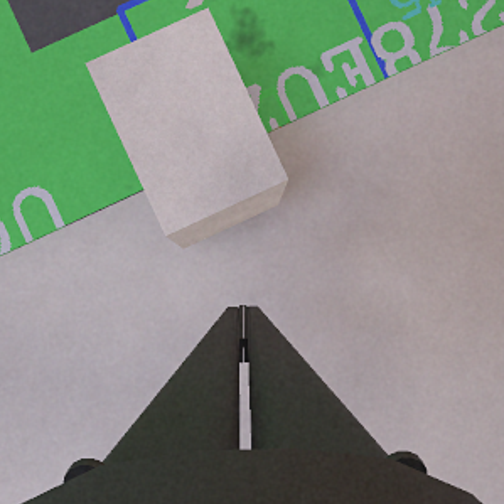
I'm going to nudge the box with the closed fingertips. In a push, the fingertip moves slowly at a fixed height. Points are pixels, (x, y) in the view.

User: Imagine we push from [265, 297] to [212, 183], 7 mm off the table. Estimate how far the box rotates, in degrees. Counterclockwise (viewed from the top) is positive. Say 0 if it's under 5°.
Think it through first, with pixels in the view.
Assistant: In the view, it goes mostly up.
The center of mass is at [194, 143]. Projected to the push's height, it's at [198, 156].
The push's line passes through the center of mass.
Pushing up, through the center of mass, slides it with almost no turn.
Answer: 0
